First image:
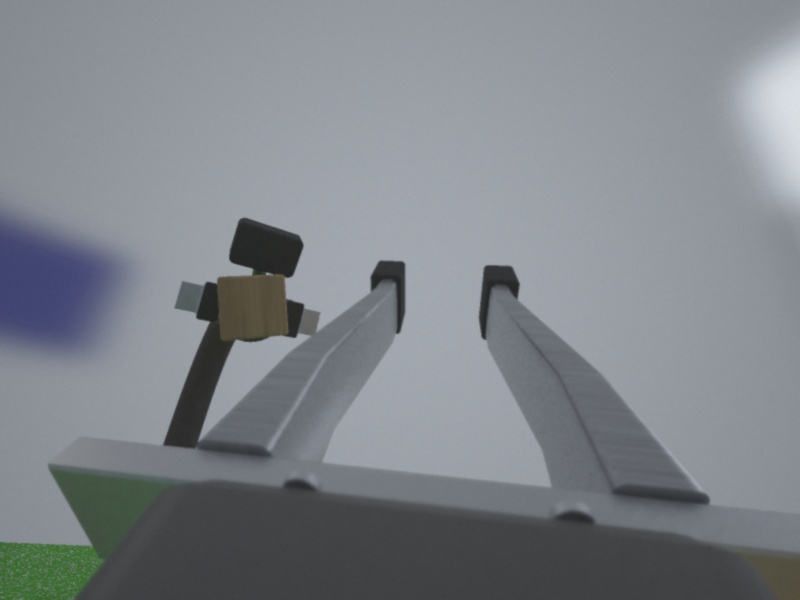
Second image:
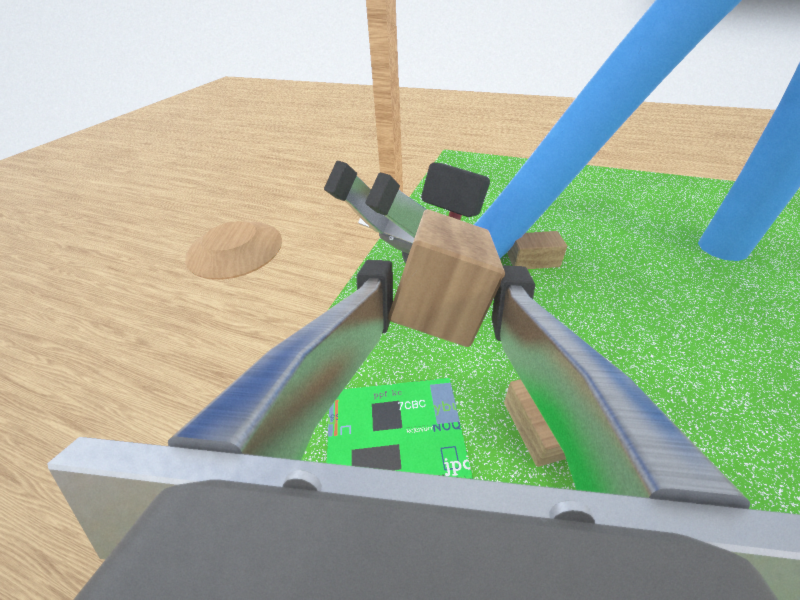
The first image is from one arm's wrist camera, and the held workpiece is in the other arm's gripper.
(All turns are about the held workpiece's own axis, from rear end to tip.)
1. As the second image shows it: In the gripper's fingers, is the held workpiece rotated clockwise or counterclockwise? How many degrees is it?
clockwise, 17°

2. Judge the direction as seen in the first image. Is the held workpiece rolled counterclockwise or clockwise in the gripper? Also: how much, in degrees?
counterclockwise, 17°

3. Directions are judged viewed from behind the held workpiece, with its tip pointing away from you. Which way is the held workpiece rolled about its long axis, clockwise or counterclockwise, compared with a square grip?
clockwise

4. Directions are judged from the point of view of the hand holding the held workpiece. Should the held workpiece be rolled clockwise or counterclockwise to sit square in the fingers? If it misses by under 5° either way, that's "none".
counterclockwise
